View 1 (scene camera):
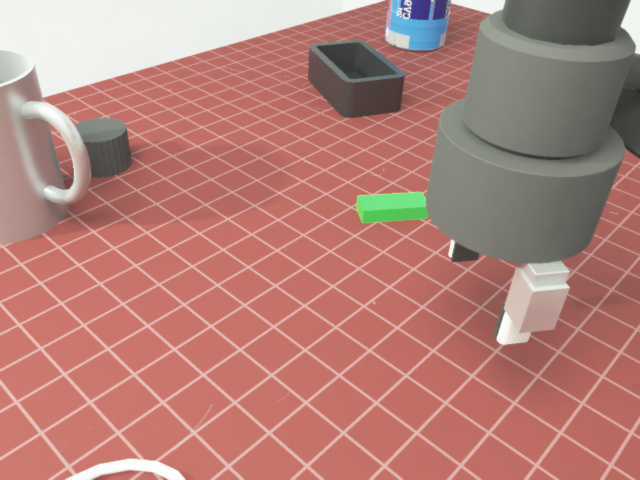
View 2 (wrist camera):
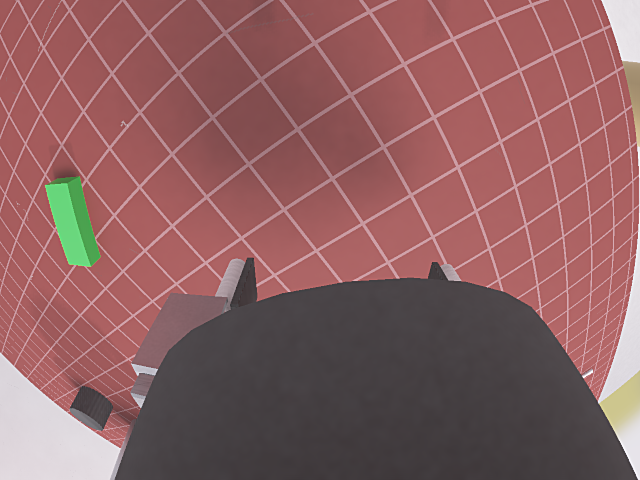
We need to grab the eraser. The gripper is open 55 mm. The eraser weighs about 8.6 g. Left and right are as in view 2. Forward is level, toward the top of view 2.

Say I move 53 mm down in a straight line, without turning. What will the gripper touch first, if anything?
The table
